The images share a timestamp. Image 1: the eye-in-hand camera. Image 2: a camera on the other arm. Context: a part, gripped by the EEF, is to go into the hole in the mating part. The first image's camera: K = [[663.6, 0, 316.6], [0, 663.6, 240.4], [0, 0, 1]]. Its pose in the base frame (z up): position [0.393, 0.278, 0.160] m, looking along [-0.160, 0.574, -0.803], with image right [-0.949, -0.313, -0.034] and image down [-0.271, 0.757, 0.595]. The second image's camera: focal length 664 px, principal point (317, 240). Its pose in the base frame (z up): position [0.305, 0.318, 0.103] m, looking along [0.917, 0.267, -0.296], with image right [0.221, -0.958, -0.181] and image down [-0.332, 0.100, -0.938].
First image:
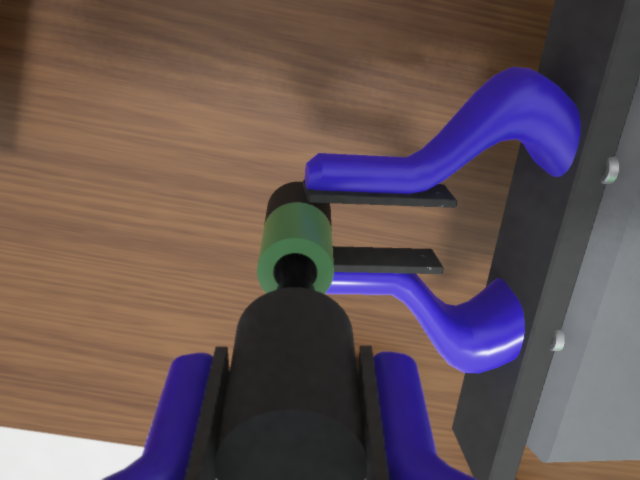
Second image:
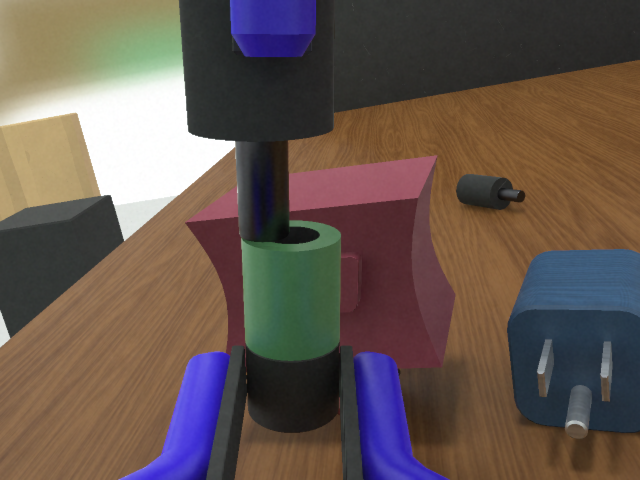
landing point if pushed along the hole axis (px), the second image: (264, 235)
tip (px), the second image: (264, 234)
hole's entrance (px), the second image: (291, 234)
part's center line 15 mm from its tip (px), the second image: (260, 108)
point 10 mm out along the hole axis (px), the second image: (290, 152)
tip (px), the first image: (295, 291)
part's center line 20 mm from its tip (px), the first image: (293, 369)

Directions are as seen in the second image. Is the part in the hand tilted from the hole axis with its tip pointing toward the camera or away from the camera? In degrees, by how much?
1° away

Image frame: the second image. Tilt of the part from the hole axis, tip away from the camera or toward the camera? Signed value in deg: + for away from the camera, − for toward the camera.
1
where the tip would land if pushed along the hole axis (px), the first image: (295, 290)
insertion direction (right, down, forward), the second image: [0.00, 0.95, 0.32]
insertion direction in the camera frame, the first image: [0.00, -0.44, 0.90]

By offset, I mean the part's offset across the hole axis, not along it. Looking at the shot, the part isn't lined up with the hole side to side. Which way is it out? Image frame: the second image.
Left

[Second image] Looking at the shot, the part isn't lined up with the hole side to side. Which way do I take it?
Right
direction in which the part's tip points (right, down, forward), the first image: [-0.02, -0.45, 0.89]
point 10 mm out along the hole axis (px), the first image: (293, 306)
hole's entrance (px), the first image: (295, 272)

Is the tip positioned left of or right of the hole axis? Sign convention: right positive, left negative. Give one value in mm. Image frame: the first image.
0.2

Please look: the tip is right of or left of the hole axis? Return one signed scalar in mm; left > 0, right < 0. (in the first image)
-0.2

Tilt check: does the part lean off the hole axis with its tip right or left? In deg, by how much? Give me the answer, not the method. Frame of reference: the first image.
1° left
